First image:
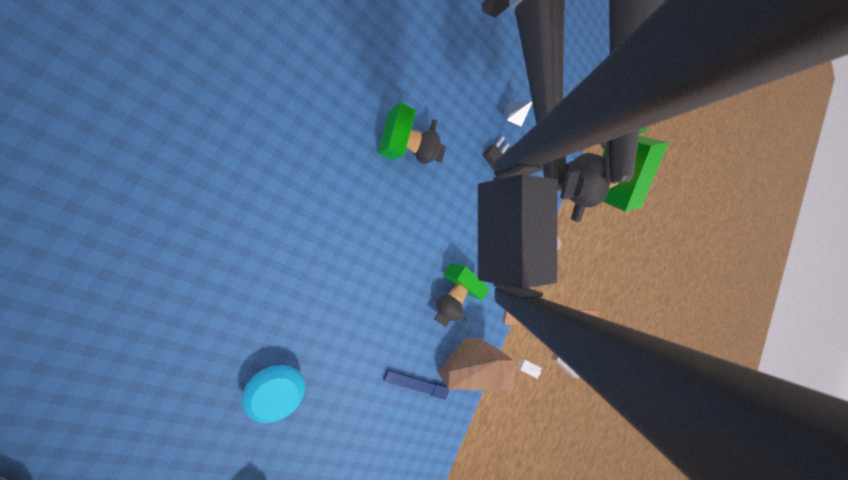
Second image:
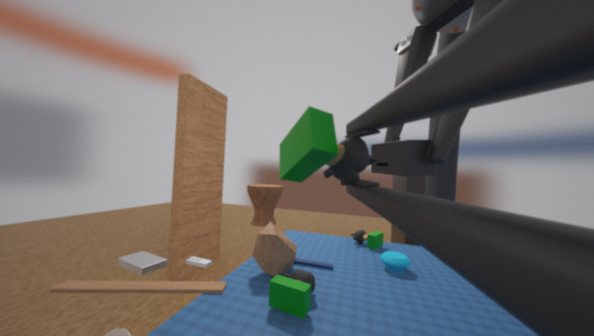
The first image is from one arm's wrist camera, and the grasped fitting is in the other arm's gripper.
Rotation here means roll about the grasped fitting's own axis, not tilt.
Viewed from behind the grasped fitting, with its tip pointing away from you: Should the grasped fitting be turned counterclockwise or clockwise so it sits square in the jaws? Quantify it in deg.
clockwise, 26°
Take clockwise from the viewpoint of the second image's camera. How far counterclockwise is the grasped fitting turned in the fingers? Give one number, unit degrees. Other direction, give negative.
26
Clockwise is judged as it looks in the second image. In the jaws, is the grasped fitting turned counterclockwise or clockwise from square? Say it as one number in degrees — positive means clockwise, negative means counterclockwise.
-26
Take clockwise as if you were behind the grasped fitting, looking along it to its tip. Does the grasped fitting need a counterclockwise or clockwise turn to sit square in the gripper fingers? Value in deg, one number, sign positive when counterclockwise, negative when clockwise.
-26
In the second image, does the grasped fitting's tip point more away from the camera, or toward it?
away
